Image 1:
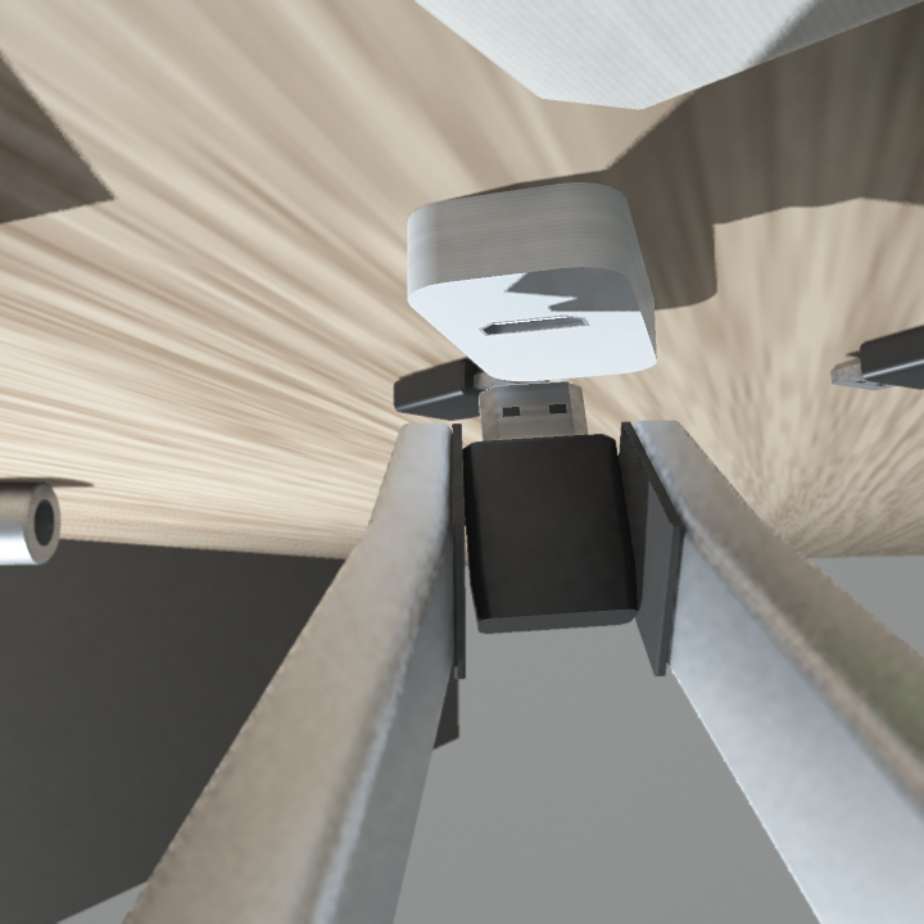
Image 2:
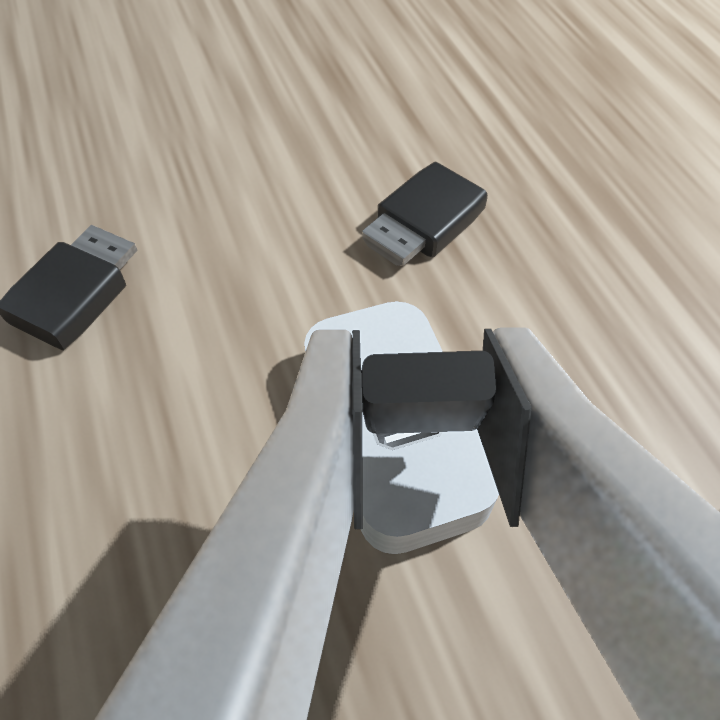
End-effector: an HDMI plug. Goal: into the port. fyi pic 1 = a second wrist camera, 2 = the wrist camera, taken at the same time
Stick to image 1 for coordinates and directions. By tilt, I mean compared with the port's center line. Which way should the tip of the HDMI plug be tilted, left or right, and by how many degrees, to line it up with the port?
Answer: Right, 5 degrees
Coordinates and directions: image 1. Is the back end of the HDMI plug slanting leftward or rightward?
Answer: It slants rightward.
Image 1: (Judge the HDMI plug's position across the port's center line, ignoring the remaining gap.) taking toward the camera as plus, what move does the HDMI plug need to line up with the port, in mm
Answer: -3.3 mm
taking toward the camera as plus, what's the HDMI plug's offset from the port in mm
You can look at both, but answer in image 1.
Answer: +3.3 mm
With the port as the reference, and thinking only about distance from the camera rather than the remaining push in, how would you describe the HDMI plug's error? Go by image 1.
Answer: Closer to the camera than the target
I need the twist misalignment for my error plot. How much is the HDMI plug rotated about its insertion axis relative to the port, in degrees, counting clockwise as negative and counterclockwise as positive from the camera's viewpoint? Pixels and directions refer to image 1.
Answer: -18°
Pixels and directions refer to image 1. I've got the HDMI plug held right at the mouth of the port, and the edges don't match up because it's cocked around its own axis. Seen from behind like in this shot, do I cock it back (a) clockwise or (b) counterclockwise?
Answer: b
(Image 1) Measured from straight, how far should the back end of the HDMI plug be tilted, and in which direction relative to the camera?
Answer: 16°, away from the camera
